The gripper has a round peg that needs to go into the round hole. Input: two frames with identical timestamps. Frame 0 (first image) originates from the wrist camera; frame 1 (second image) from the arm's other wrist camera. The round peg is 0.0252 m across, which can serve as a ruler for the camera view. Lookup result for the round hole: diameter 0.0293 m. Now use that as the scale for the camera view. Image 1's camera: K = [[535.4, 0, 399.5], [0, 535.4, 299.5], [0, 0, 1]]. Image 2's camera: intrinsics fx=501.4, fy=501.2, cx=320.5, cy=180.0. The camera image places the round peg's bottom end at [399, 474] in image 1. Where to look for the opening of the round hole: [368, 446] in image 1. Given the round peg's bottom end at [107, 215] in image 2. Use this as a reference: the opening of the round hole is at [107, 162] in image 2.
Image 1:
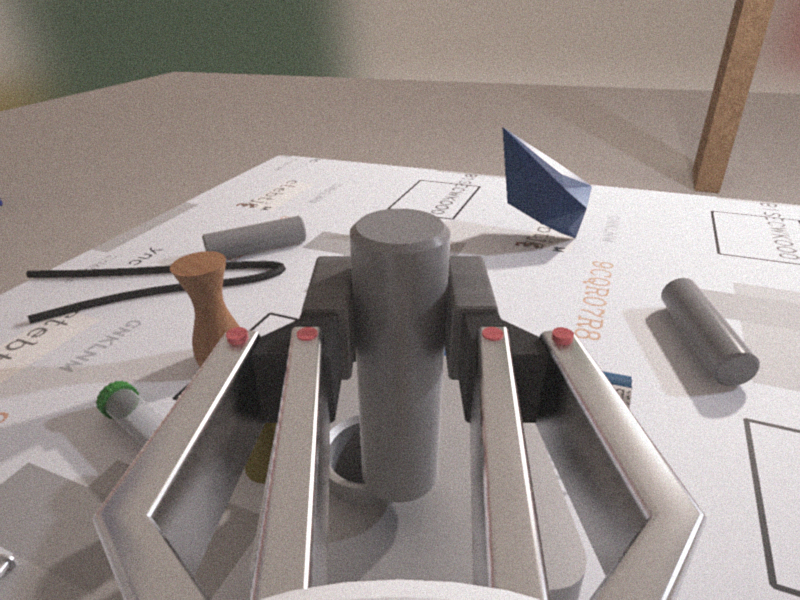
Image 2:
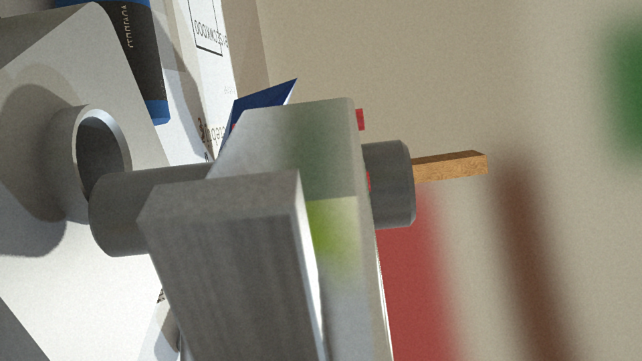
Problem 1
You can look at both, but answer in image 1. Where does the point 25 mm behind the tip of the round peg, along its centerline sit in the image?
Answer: [399, 419]
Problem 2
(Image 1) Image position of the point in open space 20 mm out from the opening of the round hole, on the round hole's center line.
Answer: [364, 404]
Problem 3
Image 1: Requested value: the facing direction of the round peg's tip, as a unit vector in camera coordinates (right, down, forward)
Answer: [0.00, 0.85, 0.52]
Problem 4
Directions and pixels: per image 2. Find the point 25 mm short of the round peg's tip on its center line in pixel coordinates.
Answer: [188, 206]
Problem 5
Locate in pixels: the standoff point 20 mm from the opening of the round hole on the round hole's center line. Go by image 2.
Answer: [169, 152]
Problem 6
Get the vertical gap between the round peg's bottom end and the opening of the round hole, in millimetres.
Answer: 1
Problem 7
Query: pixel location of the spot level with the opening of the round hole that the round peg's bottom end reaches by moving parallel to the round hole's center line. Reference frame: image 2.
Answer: [106, 216]
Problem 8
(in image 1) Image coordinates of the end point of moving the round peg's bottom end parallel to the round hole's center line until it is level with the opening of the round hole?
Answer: [400, 475]
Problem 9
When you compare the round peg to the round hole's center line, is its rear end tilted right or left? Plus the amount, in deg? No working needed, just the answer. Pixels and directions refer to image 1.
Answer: 2° right
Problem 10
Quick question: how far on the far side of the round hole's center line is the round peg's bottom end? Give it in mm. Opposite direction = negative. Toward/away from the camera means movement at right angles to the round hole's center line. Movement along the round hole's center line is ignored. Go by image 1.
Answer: -14
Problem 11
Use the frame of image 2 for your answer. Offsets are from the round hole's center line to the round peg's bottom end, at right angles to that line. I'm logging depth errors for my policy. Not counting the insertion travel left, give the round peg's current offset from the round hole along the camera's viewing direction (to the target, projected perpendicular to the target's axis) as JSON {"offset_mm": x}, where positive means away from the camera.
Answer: {"offset_mm": -6}
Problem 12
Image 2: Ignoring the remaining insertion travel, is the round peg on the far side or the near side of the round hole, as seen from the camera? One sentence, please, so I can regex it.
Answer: It is on the near side.
